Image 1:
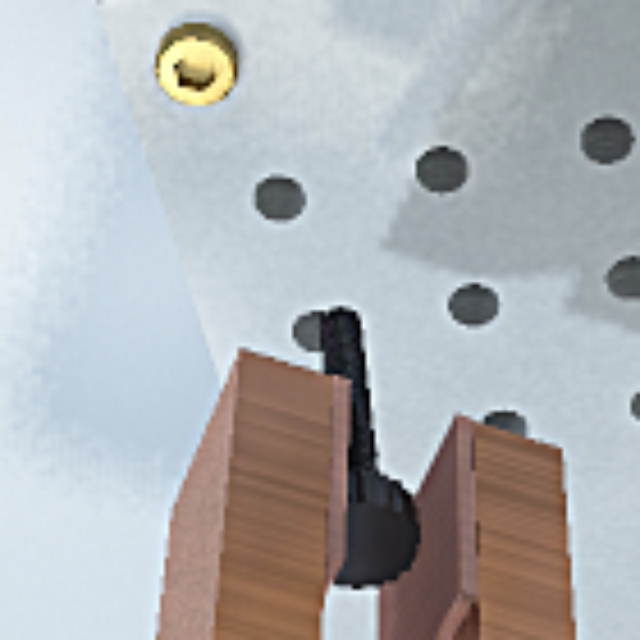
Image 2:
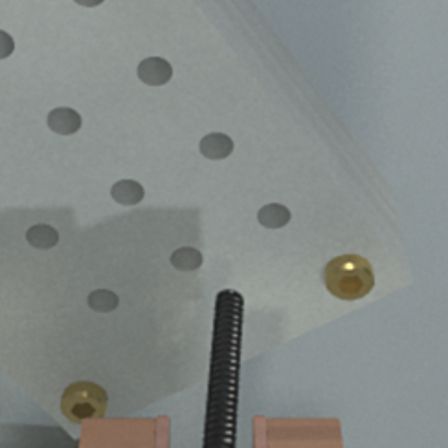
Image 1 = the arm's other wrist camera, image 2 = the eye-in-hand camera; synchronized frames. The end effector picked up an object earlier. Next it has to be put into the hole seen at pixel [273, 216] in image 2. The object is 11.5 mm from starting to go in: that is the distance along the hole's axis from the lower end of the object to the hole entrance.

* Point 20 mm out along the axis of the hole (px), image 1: [265, 366]
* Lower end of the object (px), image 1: [340, 323]
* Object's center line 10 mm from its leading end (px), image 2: [222, 393]
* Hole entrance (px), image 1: [279, 199]
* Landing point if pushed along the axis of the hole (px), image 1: [344, 230]
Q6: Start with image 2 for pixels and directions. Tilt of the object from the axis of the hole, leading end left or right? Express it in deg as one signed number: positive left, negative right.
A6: -5
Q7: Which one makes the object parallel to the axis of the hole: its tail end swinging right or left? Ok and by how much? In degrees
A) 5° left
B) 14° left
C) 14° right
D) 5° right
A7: D
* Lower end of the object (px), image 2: [229, 298]
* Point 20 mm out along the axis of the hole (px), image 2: [286, 382]
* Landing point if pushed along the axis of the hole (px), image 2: [227, 210]
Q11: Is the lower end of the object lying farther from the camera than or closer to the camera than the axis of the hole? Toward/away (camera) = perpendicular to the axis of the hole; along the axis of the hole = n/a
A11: Closer
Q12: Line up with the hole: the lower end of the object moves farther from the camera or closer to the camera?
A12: Farther
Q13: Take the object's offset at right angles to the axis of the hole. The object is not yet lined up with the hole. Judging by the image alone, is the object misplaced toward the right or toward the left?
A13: Toward the left
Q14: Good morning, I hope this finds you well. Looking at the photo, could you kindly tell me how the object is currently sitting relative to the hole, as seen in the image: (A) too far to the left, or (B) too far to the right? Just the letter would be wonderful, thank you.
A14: A
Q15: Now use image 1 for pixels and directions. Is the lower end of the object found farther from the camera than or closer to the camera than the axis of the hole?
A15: Farther
